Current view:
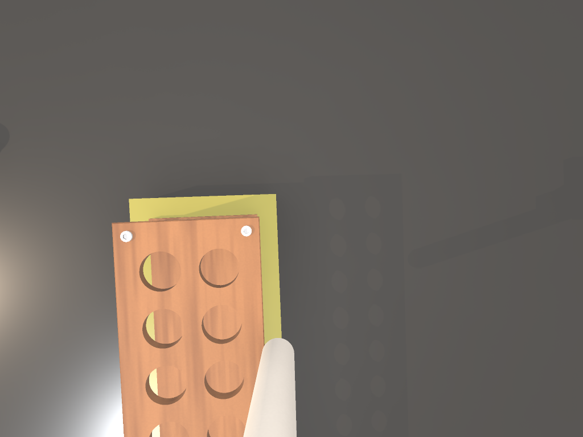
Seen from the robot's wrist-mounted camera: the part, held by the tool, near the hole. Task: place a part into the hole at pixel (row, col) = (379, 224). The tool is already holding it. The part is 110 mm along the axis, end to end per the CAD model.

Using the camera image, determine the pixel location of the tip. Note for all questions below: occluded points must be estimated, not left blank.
(278, 353)
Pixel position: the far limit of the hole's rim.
(224, 399)
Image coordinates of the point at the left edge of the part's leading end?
(263, 353)
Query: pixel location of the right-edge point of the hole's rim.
(244, 378)
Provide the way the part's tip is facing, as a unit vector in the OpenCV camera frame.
[0.00, 0.01, 1.00]
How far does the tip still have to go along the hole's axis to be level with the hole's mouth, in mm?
3.0 mm
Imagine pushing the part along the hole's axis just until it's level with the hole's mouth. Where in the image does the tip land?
(277, 350)
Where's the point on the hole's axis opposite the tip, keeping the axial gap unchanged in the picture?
(223, 383)
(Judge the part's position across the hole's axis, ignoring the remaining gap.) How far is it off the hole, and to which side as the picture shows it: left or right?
21.9 mm to the right
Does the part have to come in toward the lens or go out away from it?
out
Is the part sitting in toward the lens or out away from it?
in
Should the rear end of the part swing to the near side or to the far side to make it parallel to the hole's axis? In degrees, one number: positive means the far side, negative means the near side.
3
